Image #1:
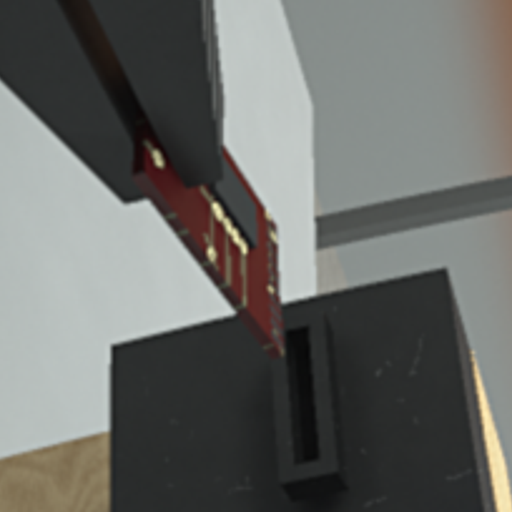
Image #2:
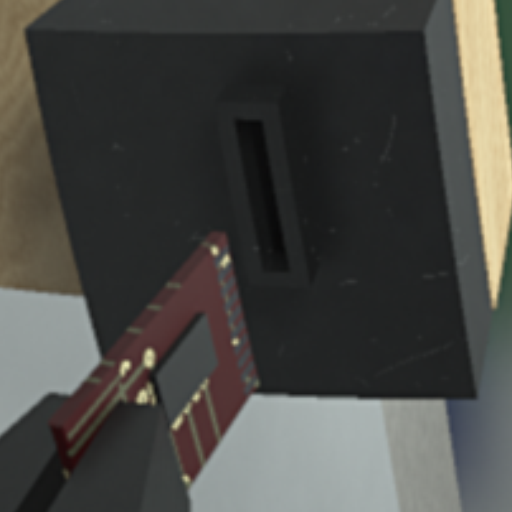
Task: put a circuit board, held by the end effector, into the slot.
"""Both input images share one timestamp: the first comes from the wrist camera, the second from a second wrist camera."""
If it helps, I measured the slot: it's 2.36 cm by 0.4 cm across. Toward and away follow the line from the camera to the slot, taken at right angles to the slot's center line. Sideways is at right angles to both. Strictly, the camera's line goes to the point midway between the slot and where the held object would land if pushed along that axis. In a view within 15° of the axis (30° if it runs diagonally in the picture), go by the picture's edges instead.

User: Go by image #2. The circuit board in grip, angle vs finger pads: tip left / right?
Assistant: Right
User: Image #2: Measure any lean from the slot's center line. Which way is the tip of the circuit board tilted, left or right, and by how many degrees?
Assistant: Right, 5.9 degrees
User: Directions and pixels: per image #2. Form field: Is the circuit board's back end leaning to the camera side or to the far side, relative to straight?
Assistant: The back end leans 3.7° to the far side.
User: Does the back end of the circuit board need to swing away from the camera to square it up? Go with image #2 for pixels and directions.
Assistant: No
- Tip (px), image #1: (275, 291)
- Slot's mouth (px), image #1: (301, 393)
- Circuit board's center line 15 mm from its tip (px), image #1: (227, 224)
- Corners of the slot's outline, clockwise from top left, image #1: (284, 330), (309, 324), (320, 460), (294, 465)
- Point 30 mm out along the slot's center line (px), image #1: (240, 275)
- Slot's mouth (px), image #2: (262, 198)
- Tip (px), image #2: (236, 309)
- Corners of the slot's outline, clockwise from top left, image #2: (233, 118), (262, 119), (290, 272), (262, 271)
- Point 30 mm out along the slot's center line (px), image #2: (196, 317)
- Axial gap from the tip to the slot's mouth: 26.4 mm
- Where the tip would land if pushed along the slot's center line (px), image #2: (289, 205)
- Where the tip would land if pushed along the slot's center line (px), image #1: (325, 393)
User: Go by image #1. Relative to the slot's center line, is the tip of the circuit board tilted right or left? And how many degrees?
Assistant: 6.5° right
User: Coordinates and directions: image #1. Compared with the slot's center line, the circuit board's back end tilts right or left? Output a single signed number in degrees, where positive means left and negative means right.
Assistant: +6.5
